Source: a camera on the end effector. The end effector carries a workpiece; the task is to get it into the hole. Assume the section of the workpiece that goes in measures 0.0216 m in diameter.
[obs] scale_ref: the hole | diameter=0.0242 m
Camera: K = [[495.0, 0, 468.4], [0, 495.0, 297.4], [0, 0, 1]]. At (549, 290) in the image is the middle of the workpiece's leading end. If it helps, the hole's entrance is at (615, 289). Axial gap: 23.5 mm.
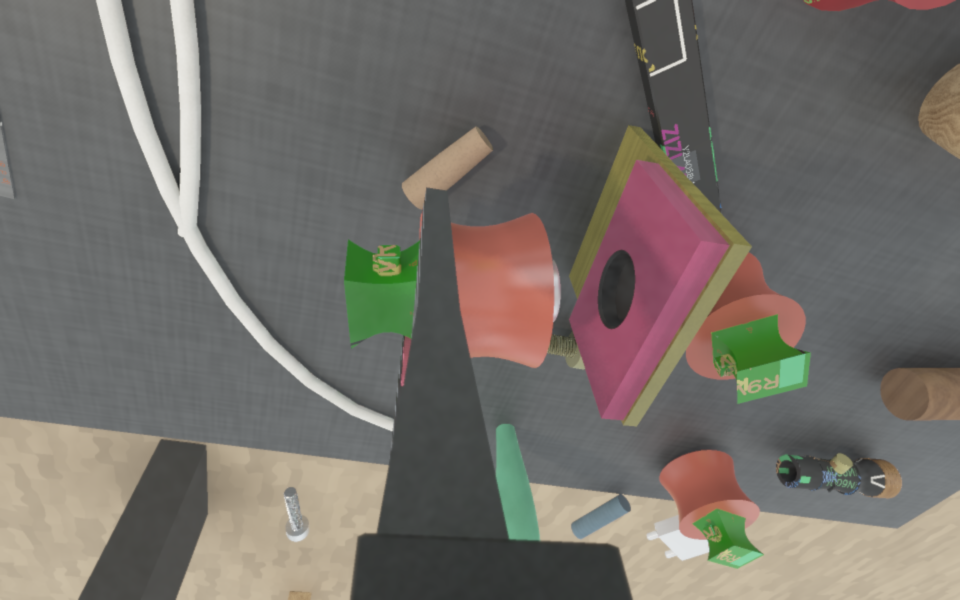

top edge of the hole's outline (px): (620, 252)
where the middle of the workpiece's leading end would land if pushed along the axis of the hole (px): (619, 299)
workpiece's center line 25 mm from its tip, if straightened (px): (470, 280)
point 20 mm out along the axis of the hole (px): (556, 281)
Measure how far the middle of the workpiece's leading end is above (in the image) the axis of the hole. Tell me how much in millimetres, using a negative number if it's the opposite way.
-3.0
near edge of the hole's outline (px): (632, 291)
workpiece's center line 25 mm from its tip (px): (470, 291)
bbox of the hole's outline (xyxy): [598, 252, 633, 326]
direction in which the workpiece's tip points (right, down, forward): [0.99, -0.02, 0.15]
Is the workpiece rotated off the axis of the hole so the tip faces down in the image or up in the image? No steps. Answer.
up
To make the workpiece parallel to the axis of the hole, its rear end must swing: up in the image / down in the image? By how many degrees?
8.3° up
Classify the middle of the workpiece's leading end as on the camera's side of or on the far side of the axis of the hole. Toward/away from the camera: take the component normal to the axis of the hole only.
camera's side
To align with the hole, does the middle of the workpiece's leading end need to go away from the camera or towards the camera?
away
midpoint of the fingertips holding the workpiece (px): (423, 263)
